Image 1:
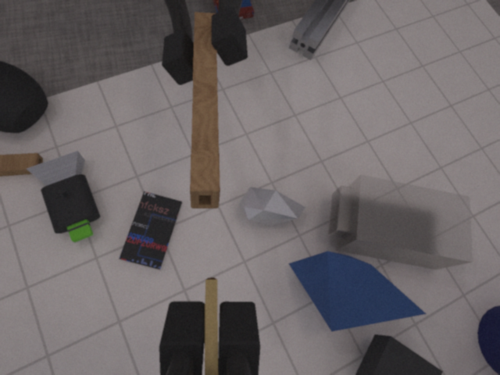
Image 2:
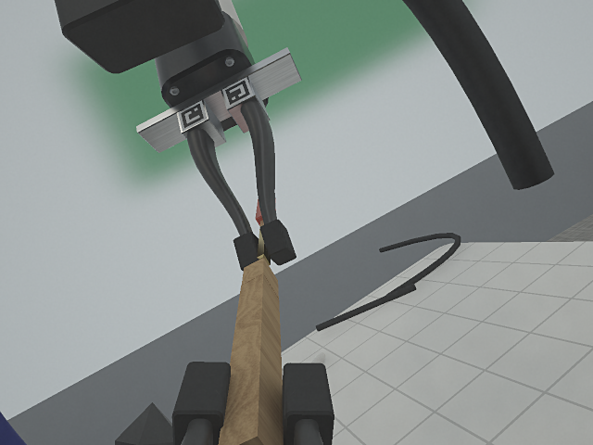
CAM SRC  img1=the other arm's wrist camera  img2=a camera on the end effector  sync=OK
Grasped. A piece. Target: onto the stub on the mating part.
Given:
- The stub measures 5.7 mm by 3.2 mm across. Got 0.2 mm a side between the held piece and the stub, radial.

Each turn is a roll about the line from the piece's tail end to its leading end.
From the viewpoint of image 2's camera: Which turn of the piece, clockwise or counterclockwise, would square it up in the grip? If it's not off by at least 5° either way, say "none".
Clockwise
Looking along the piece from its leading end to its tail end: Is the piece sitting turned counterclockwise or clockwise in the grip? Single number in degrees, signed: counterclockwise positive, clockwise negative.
-31
